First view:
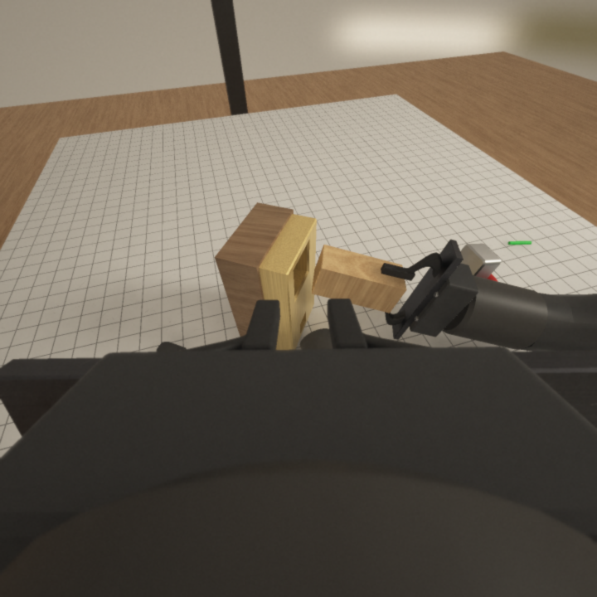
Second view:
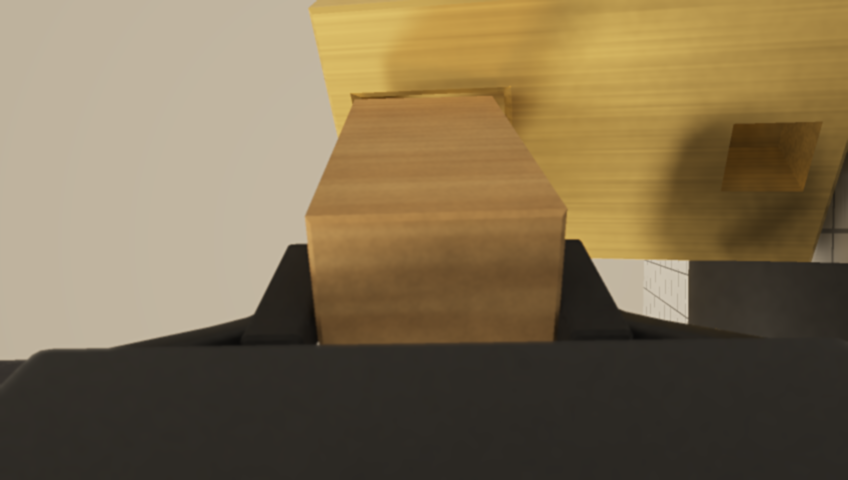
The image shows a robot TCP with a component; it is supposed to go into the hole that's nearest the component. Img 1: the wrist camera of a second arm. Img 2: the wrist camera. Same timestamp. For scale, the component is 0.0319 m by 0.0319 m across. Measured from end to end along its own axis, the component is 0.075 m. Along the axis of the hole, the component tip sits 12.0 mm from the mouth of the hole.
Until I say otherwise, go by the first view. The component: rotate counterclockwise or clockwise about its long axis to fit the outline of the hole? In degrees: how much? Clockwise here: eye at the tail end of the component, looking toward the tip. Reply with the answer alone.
5° counterclockwise
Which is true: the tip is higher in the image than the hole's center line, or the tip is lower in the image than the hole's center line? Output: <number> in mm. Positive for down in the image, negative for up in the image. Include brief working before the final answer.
Tip at (317, 269), hole at (302, 271)
Gap along the axis ≈ 12.0 mm
Pushed straight in, it lands at (304, 266)
Its miss has a component of 5.5 px up in the image
Scale that way ≈ 1.13 px/mm
Offset = 5.5 / 1.13 = 4.9 mm
Final answer: -4.9
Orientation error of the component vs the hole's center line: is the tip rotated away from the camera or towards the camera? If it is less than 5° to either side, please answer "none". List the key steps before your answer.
If it were straight, the component would be seen about 79° from end-on
It's seen about 97° from end-on
Its tail end leans 97 - 79 = 18° away from the camera, so its tip points towards the camera
Final answer: Towards
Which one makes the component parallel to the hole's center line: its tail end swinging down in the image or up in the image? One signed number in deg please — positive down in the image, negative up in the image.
-1
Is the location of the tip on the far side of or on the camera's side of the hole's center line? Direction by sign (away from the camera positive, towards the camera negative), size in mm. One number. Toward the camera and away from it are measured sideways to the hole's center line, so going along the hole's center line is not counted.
4.4
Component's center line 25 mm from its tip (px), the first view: (344, 275)
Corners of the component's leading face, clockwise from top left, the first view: (323, 245), (320, 268), (311, 292), (314, 269)
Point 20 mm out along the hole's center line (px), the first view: (323, 276)
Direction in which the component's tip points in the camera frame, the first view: [-0.97, -0.24, -0.08]
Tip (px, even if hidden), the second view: (424, 163)
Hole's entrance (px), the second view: (437, 162)
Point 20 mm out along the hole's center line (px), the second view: (422, 203)
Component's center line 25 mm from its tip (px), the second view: (427, 198)
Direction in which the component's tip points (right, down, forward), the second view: [-0.02, -0.41, 0.91]
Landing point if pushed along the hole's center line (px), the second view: (433, 140)
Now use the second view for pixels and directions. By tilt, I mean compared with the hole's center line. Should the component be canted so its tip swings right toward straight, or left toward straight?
Right
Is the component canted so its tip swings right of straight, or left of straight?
Left
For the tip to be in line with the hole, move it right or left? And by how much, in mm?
2.9 mm right
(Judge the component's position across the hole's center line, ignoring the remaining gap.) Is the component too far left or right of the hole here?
left
